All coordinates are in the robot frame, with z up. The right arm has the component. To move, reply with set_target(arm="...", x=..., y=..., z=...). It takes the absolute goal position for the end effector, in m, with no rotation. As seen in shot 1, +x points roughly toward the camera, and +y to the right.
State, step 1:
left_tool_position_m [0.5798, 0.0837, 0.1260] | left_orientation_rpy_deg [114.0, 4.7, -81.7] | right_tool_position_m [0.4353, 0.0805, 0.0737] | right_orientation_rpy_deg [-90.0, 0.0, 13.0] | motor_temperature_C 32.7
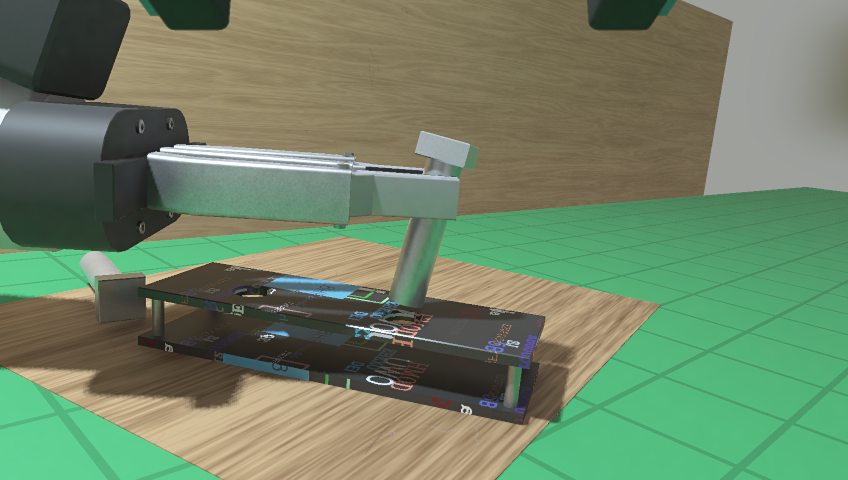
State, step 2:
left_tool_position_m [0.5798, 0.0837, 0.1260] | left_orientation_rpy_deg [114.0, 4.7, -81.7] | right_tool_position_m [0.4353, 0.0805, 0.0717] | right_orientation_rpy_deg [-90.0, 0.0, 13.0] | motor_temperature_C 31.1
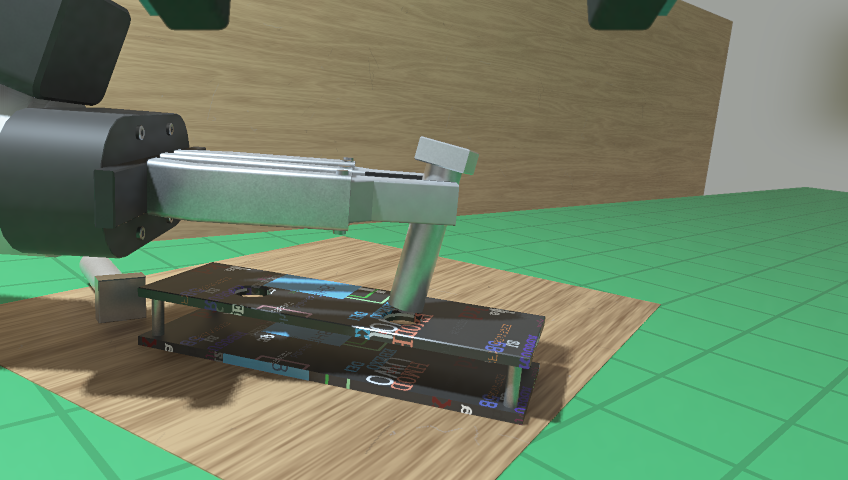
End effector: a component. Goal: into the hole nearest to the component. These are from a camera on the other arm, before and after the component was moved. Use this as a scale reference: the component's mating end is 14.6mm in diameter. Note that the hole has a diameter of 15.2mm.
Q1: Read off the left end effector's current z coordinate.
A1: 0.1260

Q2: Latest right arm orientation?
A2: [-90.0, 0.0, 13.0]
